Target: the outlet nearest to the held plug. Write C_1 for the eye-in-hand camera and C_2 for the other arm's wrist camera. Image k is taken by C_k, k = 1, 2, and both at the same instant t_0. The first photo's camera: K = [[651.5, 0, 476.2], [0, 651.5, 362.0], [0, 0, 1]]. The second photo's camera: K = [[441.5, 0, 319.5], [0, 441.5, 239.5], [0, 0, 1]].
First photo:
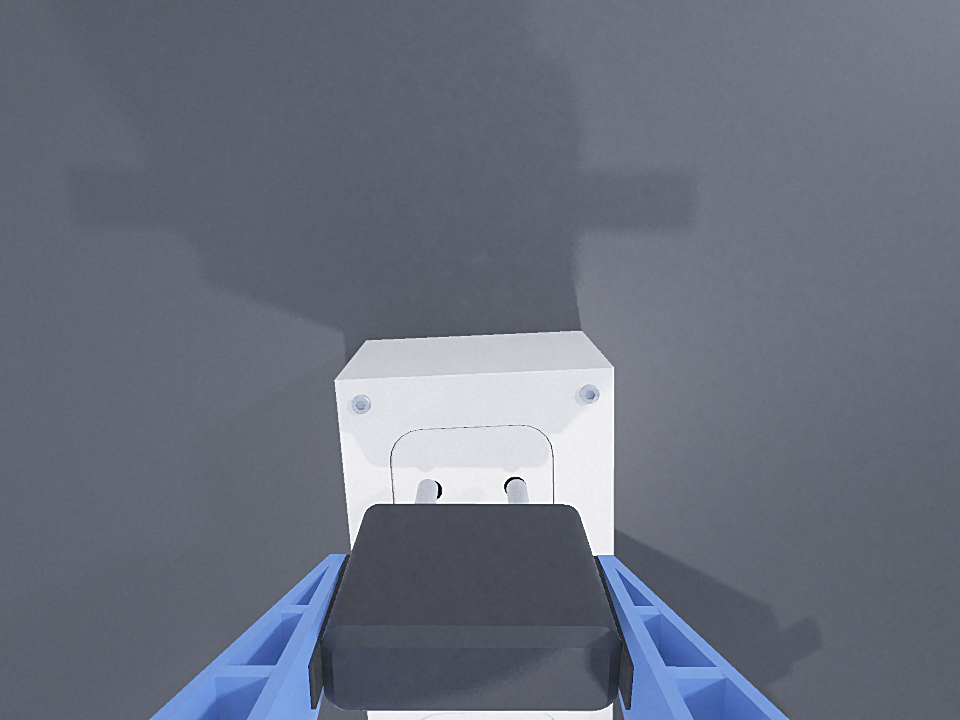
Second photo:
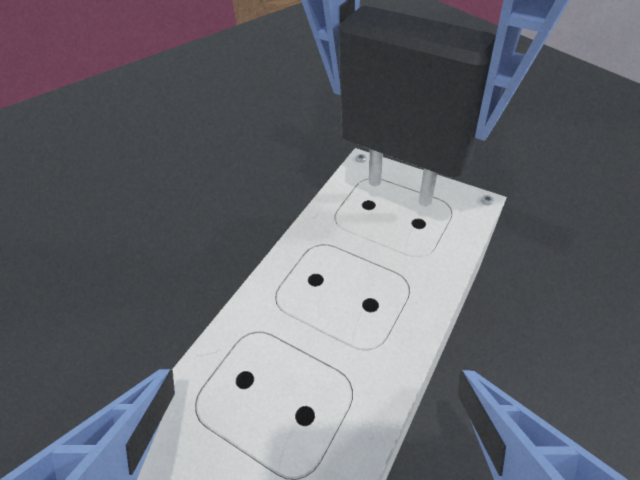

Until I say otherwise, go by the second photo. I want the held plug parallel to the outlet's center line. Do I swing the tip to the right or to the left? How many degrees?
1° left
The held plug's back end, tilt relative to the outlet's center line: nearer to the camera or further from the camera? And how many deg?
1° nearer
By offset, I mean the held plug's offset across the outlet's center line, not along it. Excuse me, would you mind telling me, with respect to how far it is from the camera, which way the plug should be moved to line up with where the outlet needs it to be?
Nearer the camera
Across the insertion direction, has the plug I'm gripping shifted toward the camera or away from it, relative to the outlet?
It has shifted away from the camera.
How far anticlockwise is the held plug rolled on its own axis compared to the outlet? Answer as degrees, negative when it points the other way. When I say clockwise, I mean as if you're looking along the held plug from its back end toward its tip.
-3
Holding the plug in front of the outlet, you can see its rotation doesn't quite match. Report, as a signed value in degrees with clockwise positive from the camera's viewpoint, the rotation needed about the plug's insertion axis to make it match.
-3 degrees
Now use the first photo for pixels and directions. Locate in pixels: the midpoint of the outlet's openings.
(473, 488)
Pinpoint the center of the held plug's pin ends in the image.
(472, 487)
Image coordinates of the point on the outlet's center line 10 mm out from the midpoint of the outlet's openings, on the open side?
(473, 508)
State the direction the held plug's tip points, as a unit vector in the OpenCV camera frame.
[0.00, -0.26, 0.97]
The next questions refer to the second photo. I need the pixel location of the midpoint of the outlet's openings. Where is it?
(393, 214)
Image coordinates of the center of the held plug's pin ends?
(399, 192)
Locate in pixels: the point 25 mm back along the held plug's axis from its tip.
(405, 133)
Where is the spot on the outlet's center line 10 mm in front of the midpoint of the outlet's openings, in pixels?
(395, 193)
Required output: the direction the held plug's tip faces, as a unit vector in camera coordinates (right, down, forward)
[0.06, 0.63, 0.78]
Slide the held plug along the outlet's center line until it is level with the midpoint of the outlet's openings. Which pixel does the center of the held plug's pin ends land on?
(397, 207)
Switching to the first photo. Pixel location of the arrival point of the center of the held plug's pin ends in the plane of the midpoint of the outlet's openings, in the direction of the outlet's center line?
(472, 473)
